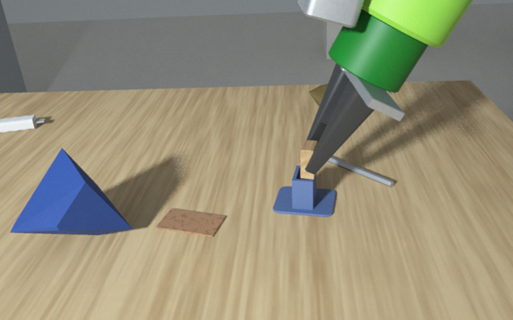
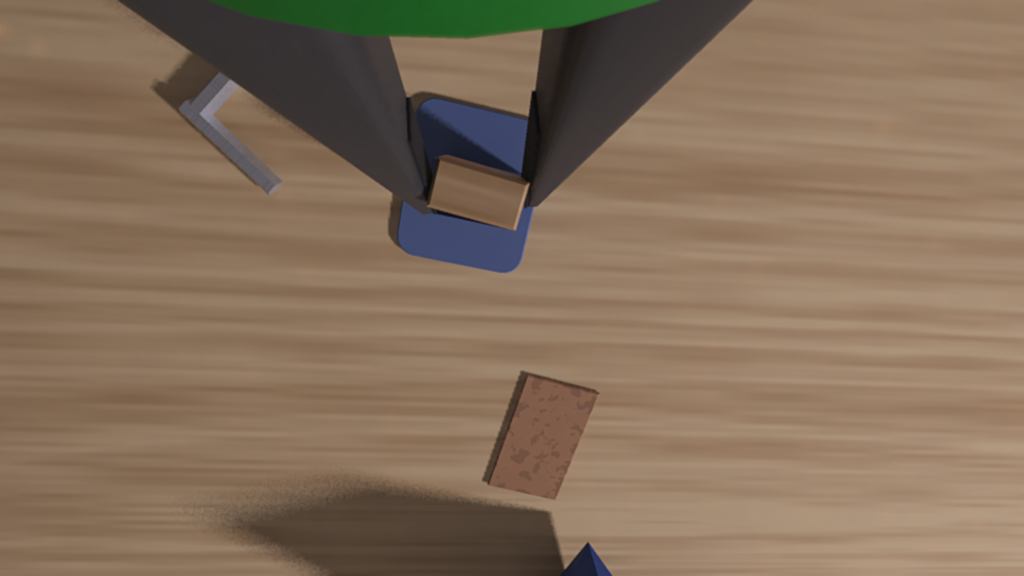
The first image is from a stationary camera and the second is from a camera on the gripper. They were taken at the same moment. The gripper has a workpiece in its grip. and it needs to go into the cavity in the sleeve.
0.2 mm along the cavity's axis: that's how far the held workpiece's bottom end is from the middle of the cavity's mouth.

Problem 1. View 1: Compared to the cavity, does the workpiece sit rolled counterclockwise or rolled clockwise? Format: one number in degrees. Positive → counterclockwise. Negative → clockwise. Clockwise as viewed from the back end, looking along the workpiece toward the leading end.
-4

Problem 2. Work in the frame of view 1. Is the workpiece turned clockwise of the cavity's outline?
Yes.

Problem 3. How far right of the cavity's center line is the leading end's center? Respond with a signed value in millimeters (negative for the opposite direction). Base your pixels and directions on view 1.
3.9

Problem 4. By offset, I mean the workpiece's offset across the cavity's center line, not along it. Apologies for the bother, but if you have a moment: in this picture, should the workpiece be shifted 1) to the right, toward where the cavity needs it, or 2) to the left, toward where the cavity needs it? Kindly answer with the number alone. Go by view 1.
2

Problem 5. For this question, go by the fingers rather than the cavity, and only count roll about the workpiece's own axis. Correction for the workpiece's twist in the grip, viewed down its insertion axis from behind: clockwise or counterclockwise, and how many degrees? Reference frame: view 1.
Counterclockwise 19°

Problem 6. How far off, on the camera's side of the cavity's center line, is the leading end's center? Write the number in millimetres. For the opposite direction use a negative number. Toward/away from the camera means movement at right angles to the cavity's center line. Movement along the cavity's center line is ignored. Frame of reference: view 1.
0.6
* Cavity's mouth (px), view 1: x=304, y=173
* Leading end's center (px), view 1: x=309, y=173
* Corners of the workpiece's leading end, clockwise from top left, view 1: x=306, y=167, x=316, y=168, x=312, y=179, x=301, y=178
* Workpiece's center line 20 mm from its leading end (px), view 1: x=309, y=150
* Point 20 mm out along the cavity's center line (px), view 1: x=304, y=150
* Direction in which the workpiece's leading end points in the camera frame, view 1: [0.05, 0.89, 0.46]
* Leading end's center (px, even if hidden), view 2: x=479, y=185
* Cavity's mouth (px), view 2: x=475, y=200
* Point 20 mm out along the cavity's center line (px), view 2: x=474, y=211
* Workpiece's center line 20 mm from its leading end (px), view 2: x=478, y=192
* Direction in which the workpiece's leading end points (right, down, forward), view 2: [-0.06, -0.29, 0.96]
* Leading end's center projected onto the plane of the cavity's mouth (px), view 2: x=479, y=185
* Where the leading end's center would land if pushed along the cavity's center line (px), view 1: x=309, y=173
